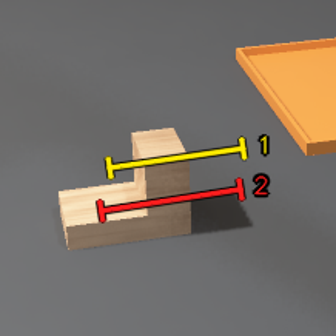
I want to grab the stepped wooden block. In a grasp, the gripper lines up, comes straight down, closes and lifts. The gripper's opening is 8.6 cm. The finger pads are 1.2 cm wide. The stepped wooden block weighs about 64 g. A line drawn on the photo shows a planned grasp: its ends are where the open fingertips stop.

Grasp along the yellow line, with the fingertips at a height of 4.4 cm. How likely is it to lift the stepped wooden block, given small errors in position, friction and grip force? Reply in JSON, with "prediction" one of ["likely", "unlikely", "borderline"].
{"prediction": "likely"}
